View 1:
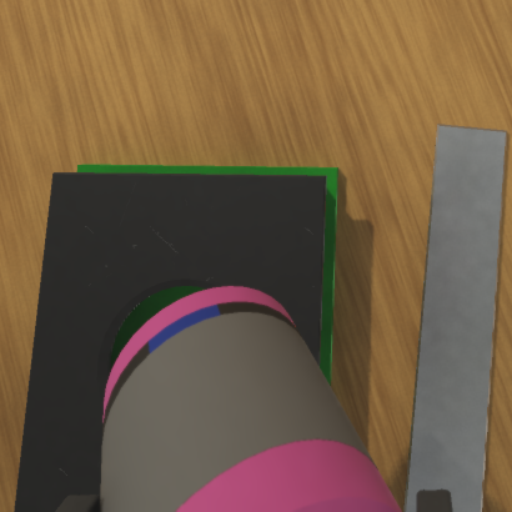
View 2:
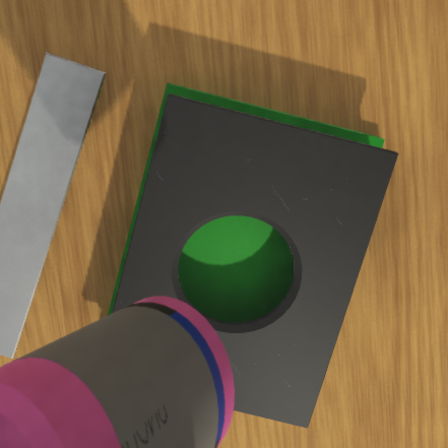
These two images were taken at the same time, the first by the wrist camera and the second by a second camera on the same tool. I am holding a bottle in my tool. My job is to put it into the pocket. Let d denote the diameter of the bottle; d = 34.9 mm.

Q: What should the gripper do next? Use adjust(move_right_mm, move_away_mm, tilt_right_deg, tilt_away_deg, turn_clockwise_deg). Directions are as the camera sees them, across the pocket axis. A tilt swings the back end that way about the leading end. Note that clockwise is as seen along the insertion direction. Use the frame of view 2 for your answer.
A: adjust(20.5, -5.7, 24, 22, 0)
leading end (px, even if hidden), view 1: [207, 368]
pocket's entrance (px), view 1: [179, 364]
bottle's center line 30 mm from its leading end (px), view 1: [239, 493]
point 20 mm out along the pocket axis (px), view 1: [138, 406]
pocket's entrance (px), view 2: [236, 273]
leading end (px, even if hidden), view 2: [168, 372]
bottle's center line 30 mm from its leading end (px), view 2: [91, 440]
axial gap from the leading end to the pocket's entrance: 30 mm
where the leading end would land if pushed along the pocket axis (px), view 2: [173, 294]
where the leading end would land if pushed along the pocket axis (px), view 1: [252, 314]
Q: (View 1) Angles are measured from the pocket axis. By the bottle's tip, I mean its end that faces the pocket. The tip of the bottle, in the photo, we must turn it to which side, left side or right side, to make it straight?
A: right
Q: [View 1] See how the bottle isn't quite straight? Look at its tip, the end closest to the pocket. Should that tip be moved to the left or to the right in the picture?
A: Right
